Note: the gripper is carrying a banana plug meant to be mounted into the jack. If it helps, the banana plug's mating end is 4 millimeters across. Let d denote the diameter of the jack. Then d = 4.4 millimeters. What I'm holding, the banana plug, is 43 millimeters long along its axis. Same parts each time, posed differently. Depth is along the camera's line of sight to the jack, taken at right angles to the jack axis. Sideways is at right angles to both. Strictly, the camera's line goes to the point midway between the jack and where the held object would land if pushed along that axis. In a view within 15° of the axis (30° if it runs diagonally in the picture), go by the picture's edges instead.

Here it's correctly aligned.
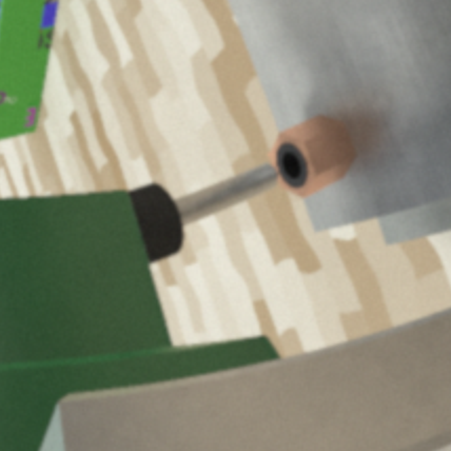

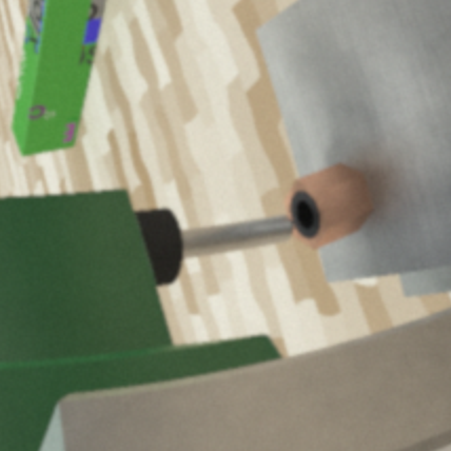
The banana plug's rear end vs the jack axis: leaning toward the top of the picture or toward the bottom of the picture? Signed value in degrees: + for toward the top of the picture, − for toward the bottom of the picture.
+9
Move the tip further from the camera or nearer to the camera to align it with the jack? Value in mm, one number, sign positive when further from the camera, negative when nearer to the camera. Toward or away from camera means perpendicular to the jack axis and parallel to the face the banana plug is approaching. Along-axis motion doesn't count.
-1.3
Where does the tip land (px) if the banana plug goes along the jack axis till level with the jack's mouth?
(302, 222)
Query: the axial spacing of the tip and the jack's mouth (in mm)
2.3 mm

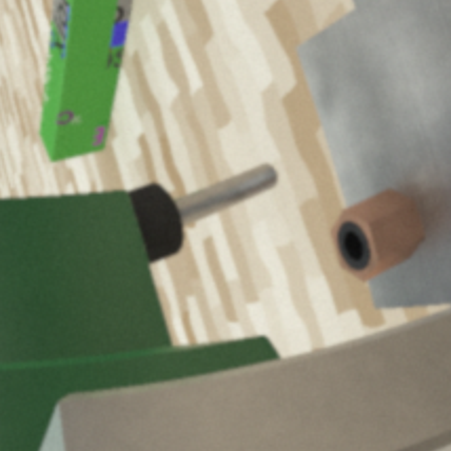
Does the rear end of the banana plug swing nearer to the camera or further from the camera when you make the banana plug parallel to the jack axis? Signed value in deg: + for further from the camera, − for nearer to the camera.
+5
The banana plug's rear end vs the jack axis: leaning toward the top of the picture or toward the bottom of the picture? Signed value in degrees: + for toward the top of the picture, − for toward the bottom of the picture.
-4
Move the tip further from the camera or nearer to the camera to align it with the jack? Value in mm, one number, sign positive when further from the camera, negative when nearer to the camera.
-8.9
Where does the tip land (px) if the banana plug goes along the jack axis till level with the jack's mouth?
(290, 167)
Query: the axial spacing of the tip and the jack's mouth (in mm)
3.1 mm
